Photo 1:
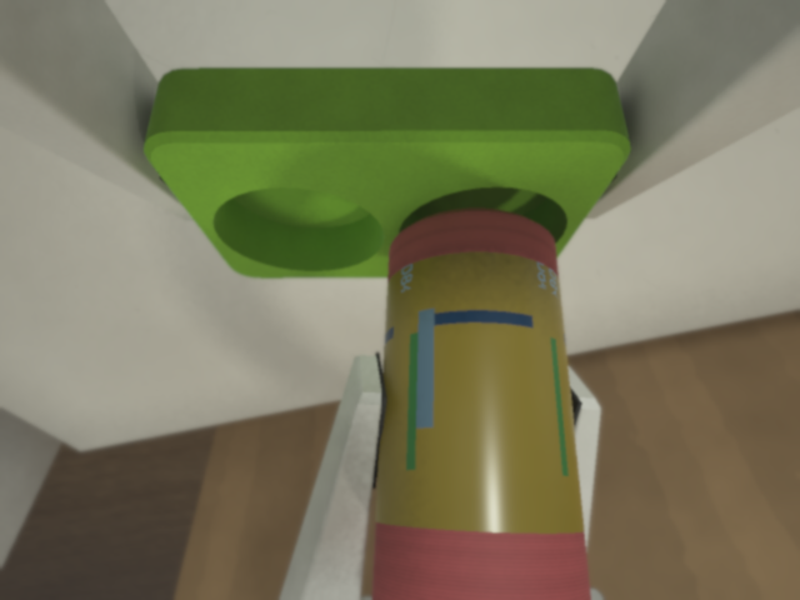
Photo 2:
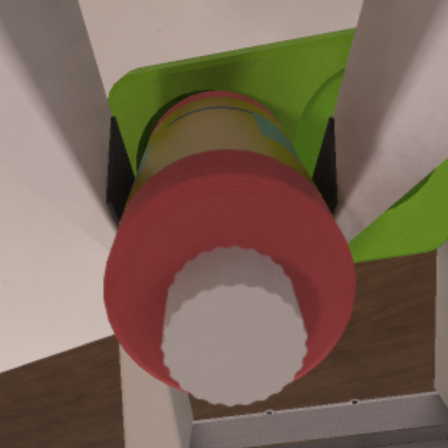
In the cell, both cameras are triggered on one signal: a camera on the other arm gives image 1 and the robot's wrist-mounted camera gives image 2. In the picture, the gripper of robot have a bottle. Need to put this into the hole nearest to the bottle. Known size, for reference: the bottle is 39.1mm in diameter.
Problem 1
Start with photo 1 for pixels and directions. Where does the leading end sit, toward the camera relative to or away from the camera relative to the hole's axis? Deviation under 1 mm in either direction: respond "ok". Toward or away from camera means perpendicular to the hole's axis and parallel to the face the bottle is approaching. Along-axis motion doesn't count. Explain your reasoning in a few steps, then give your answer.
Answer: Photo 1: leading end at (470, 248), hole at (480, 235)
Photo 2: leading end at (218, 168), hole at (209, 169)
Let g be the gap along the axis, d the offset away from photo 1's camera, and s the offset to the right in photo 1
s ≈ -2.7 mm
In photo 1 it looks 2.9 mm out along the axis: 0.88 g + 0.48 d + 0.01 s = 2.9
In photo 2 it looks -0.5 mm out along the axis: 0.26 g - 0.85 d + 0.45 s = -0.5
Solving: g = 3.2 mm, d = 0.2 mm
Answer: ok
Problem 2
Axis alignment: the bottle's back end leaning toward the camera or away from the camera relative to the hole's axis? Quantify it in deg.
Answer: Toward, 1 degree
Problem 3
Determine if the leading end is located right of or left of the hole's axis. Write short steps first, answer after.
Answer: Leading end at (470, 248), hole at (480, 235)
Gap along the axis ≈ 3.2 mm
Pushed straight in, it lands at (469, 236)
Its miss has a component of 11.4 px left
Scale that way ≈ 4.17 px/mm
Offset = 11.4 / 4.17 = 2.7 mm
Answer: Left
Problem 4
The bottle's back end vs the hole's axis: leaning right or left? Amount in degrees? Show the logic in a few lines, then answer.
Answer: Leading end at (470, 248)
50 mm back along its center line: (475, 467)
If it were straight, that would be at (485, 468)
The difference has a component of 9.8 px left
At about 5.0 px/mm, that's 9.8 / 5.0 = 2.0 mm
Its back end leans asin(2.0 / 50) = 2° that way, so its leading end points right
Answer: Left, 2 degrees
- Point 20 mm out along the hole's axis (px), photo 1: (486, 313)
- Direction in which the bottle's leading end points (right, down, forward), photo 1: [0.03, -0.93, 0.38]
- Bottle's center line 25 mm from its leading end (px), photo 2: (221, 199)
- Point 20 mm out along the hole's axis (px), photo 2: (206, 192)
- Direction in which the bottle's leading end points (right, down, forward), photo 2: [-0.04, -0.55, 0.84]
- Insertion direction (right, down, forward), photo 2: [0.01, -0.54, 0.84]
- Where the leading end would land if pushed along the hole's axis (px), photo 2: (218, 165)
